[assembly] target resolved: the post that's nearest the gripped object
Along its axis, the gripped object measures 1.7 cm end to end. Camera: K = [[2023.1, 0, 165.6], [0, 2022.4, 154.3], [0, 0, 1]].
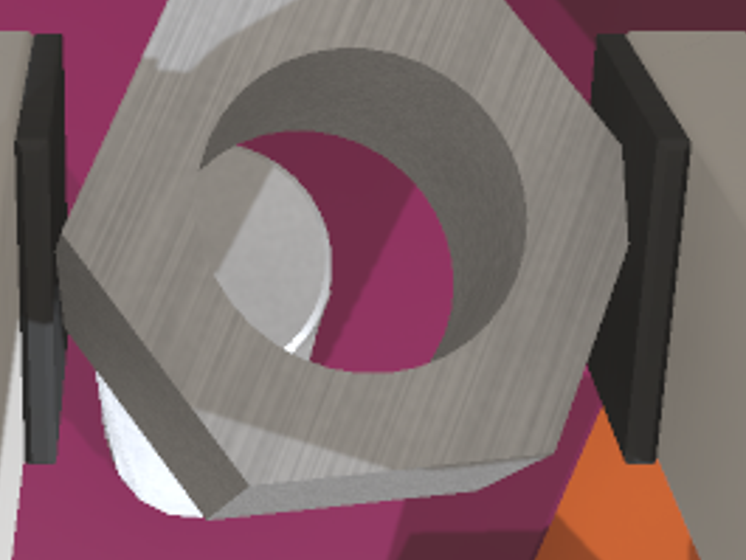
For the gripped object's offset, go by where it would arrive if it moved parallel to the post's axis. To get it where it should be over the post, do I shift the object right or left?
left
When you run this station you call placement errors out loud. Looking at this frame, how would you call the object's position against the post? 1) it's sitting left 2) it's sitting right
2
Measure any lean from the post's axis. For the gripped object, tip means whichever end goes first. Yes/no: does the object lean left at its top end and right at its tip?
no
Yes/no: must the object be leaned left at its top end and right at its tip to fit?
yes
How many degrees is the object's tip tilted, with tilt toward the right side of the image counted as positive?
-8°
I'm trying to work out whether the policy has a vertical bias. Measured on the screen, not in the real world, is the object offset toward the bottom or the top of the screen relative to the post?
Bottom
